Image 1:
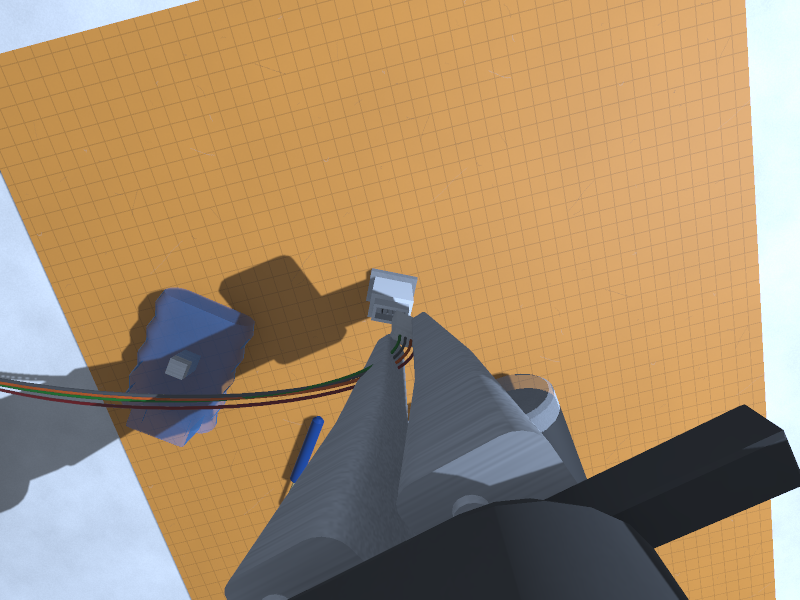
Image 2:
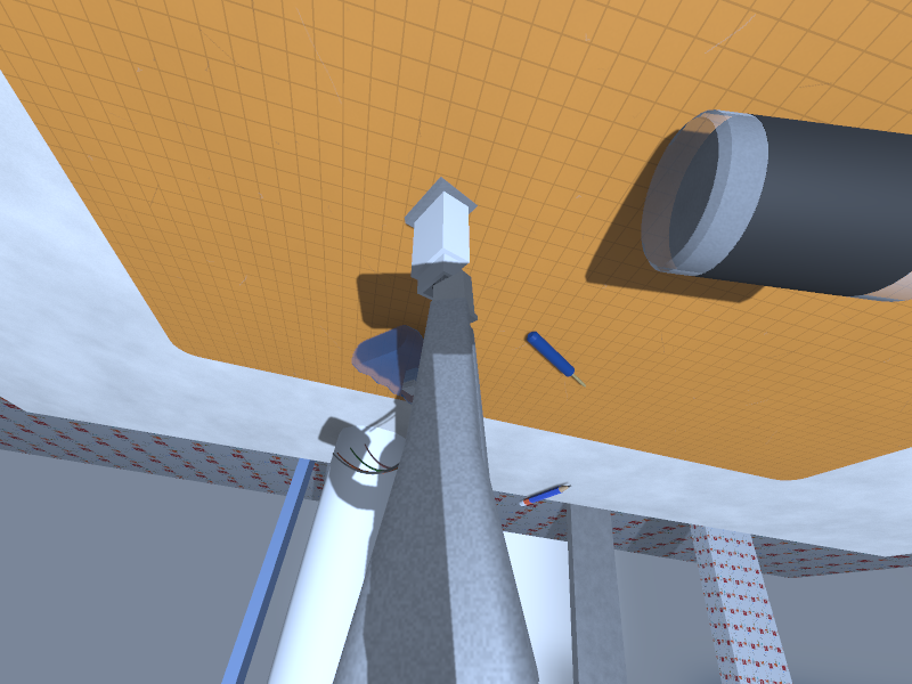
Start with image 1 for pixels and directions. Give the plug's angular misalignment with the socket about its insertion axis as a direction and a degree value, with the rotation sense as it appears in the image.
clockwise 14 deg
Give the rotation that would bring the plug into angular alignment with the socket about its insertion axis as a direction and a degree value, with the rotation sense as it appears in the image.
anticlockwise 14 deg
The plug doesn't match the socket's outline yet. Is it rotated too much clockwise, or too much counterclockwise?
It's rotated too much clockwise.
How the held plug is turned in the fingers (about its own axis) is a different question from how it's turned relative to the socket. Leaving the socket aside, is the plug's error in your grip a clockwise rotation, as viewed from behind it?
No
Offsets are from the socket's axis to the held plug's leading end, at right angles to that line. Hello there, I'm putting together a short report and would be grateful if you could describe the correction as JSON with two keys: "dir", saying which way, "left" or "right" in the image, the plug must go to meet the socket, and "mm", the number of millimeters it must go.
{"dir": "left", "mm": 8}
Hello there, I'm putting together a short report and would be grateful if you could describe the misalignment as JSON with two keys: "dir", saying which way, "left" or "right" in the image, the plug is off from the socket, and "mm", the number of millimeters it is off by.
{"dir": "right", "mm": 8}
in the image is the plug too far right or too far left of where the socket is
too far right
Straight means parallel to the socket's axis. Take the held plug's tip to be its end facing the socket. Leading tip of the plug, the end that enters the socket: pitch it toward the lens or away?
Away
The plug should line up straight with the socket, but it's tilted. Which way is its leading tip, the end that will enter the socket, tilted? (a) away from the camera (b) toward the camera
b
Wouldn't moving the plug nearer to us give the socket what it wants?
Yes
